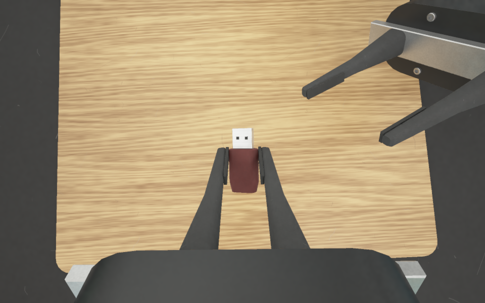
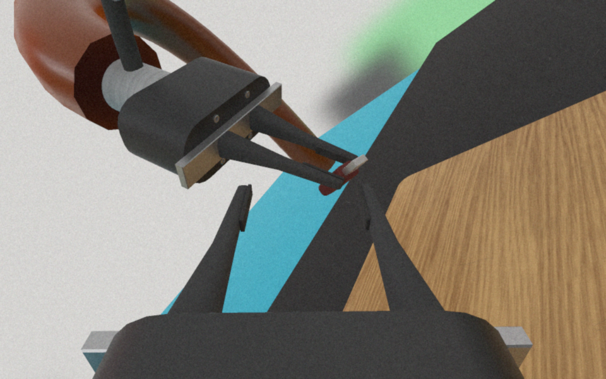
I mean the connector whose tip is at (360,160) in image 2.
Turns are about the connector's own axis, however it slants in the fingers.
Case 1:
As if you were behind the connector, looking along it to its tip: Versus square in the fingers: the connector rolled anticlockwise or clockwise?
Anticlockwise
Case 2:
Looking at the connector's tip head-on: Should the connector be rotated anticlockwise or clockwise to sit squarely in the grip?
Anticlockwise
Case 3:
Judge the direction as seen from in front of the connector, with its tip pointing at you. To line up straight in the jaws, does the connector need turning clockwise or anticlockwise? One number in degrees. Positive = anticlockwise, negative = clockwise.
18
